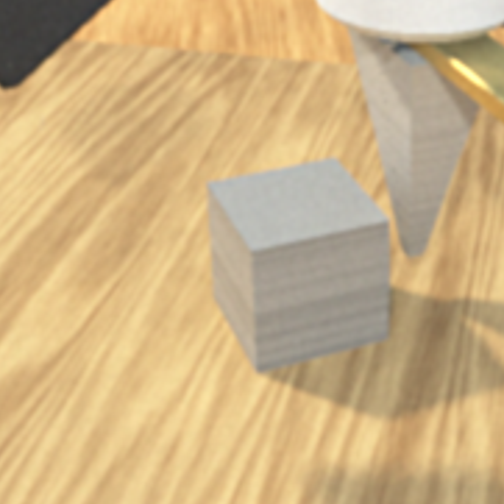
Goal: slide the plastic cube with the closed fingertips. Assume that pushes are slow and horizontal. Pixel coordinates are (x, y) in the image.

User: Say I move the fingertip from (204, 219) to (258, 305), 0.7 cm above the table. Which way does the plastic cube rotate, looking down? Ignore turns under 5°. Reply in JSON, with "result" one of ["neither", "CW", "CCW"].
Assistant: {"result": "CCW"}
